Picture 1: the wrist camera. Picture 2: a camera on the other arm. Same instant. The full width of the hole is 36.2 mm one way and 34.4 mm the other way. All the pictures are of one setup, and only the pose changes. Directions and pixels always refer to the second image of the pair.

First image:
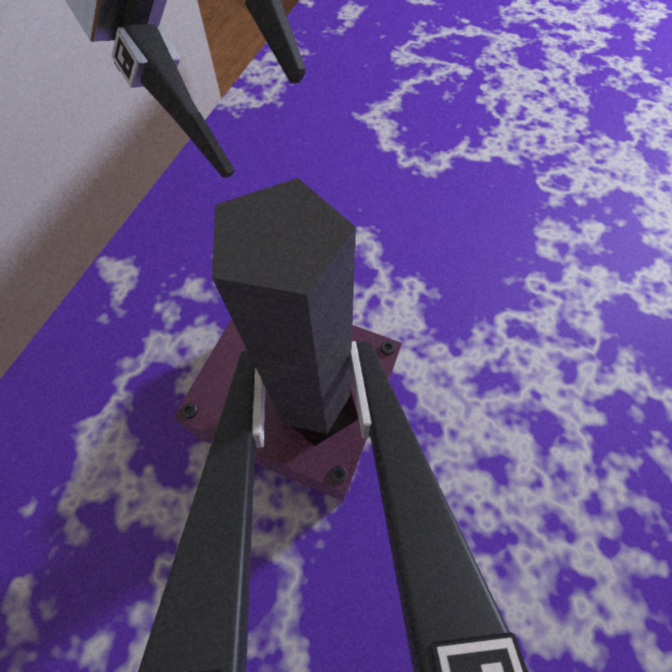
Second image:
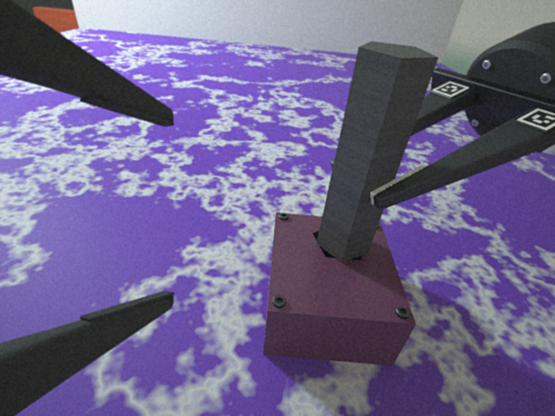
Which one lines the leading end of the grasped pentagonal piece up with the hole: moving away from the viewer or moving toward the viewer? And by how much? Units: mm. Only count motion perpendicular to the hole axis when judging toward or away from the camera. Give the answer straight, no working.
3 mm away
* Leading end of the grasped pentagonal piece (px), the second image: (342, 242)
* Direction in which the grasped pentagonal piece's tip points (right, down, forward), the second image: [-0.08, 0.79, 0.61]
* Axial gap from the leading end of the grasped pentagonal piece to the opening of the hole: 2 mm

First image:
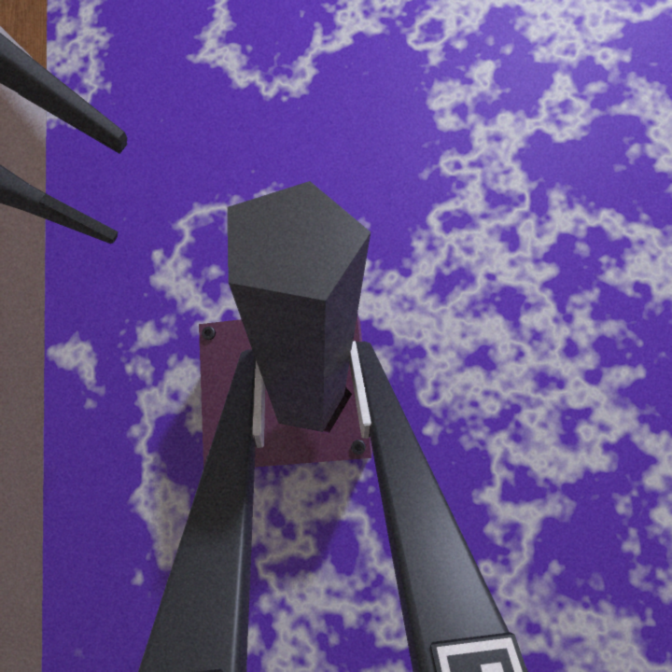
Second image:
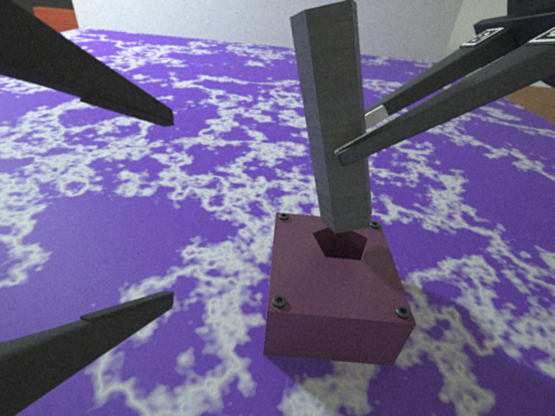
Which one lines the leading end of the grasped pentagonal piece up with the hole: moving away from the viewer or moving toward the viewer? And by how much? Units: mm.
0 mm
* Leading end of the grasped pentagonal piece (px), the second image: (347, 219)
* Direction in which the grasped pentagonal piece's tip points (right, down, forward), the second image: [0.19, 0.88, 0.43]
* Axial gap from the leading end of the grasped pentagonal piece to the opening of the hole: 18 mm
